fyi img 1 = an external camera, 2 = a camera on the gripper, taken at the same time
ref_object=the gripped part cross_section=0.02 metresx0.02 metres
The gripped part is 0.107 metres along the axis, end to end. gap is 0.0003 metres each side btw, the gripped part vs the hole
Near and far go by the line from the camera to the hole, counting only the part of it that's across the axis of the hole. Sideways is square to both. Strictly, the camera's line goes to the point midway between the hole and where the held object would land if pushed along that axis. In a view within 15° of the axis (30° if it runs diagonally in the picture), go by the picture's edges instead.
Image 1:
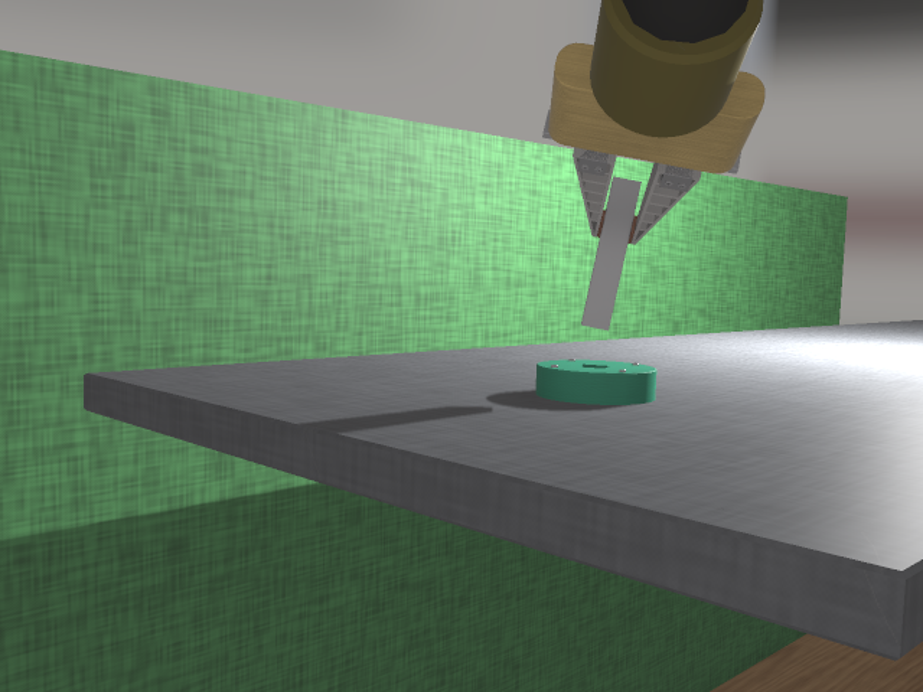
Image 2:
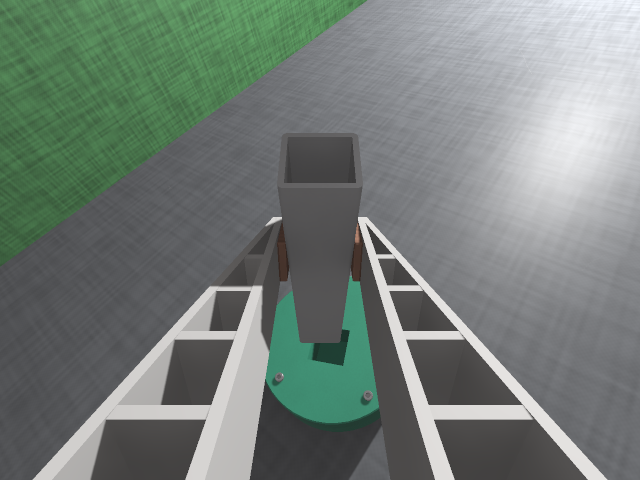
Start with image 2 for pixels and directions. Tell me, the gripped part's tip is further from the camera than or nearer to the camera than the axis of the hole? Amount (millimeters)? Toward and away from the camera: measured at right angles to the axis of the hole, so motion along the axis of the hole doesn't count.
0.0 mm
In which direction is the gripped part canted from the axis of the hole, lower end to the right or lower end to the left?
Left
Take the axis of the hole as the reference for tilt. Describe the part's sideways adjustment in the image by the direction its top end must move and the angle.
Left, 8.1°
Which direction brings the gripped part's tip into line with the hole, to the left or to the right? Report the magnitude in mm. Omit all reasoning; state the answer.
0.2 mm right
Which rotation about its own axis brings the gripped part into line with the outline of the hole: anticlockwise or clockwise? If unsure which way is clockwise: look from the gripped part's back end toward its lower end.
Clockwise
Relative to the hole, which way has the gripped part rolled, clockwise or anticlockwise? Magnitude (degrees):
13.3 degrees anticlockwise
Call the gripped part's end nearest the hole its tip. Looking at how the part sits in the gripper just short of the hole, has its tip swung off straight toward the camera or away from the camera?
Its tip has swung 6.1° away from the camera.
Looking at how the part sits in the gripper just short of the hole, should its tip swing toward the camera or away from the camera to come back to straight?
Its tip should swing 6.1° toward the camera.
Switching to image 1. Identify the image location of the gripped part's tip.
(594, 326)
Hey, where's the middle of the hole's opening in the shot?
(593, 366)
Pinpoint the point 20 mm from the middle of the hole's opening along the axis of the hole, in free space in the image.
(594, 339)
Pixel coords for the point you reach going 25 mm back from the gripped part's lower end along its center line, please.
(602, 292)
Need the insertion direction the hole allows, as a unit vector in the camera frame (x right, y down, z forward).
[-0.03, 1.00, 0.09]
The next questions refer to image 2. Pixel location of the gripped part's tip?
(320, 323)
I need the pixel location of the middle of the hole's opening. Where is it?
(328, 344)
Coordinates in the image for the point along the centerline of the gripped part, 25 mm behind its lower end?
(320, 301)
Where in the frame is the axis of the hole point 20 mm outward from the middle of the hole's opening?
(323, 330)
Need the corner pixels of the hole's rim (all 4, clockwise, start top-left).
(316, 325), (349, 330), (343, 365), (307, 359)
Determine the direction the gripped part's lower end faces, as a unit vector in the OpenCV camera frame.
[0.00, 0.58, 0.81]
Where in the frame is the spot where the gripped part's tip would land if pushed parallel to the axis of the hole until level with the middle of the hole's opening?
(328, 344)
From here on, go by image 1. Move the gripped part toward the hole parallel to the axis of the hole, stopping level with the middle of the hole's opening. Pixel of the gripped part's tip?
(593, 366)
